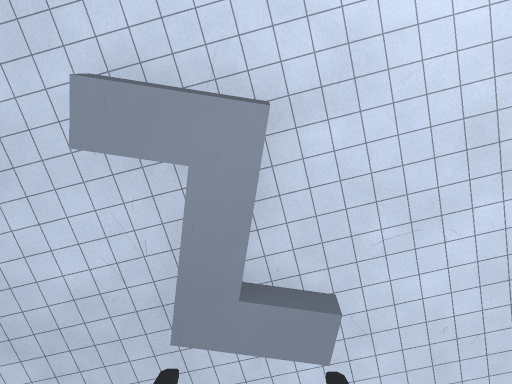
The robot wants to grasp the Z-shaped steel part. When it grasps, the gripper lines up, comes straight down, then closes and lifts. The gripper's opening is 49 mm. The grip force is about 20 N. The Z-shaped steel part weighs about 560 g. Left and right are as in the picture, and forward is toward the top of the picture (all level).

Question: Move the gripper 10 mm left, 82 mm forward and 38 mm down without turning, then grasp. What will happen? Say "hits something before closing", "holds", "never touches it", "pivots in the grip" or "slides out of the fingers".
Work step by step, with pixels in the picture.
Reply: Open fingertips: [158, 110] and [293, 113]
Their height above the table: 7 mm
Way in: a finger hits the Z-shaped steel part at [140, 116].
Answer: hits something before closing
